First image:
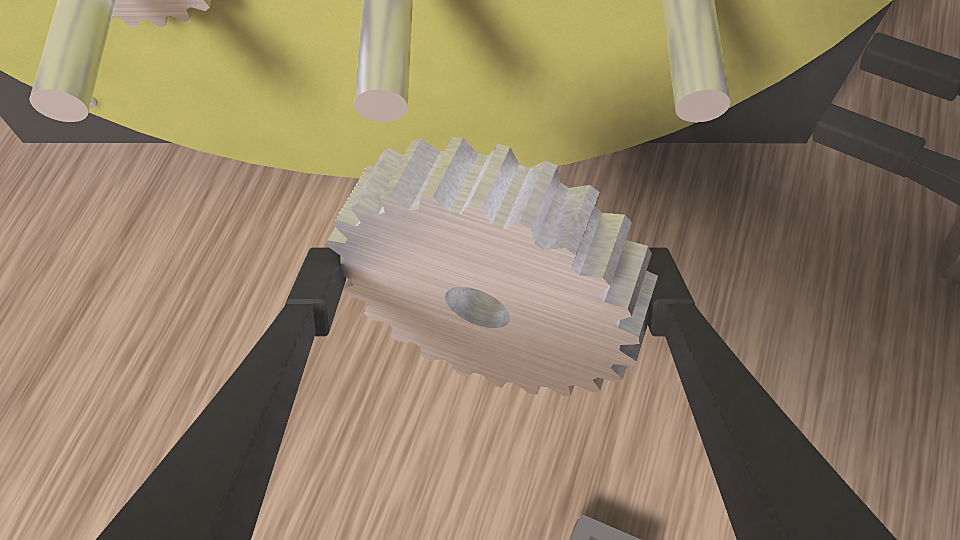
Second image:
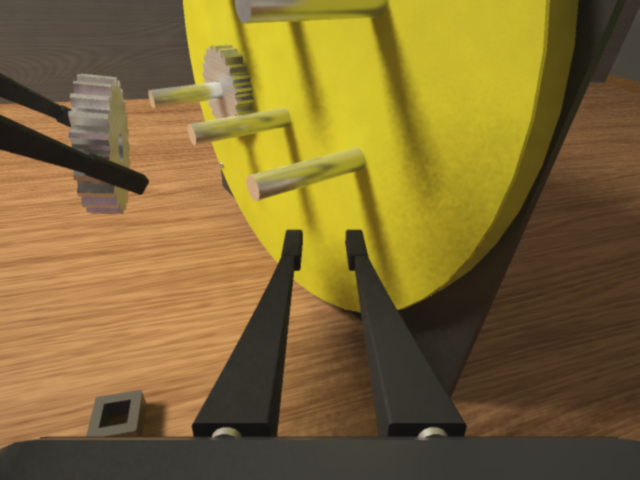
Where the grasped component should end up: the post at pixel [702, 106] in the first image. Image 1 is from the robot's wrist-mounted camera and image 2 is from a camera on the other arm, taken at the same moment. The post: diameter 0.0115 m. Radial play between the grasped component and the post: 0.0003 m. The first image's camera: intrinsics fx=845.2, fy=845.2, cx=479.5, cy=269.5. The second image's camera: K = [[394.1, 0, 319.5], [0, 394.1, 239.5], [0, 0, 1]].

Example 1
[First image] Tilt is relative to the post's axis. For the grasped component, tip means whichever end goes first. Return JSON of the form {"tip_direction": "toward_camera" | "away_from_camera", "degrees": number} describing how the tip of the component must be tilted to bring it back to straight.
{"tip_direction": "toward_camera", "degrees": 11}

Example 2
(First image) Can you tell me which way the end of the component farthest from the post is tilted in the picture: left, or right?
Left

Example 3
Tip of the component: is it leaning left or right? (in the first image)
Right.

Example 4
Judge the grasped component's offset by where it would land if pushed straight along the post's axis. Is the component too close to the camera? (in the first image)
Yes.
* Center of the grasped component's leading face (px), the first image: (501, 252)
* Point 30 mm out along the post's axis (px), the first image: (719, 229)
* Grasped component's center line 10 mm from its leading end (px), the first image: (482, 295)
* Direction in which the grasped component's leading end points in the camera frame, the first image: [0.35, -0.78, 0.52]
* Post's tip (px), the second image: (252, 188)
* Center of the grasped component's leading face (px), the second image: (120, 148)
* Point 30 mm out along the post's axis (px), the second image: (185, 207)
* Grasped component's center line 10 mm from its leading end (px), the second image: (95, 146)
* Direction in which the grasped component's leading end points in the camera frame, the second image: [0.95, -0.01, 0.32]
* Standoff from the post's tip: 40.4 mm
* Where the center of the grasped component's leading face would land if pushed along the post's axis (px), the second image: (208, 131)
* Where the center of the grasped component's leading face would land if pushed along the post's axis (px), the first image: (499, 75)
